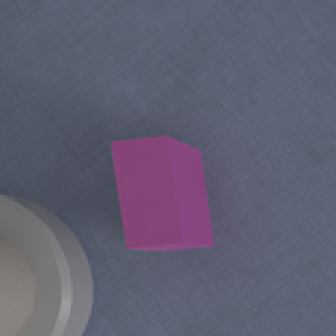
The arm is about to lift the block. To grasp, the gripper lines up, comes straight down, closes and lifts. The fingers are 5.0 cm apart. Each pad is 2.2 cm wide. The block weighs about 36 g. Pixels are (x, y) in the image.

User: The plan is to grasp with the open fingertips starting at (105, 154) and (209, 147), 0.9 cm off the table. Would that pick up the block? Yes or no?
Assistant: Yes
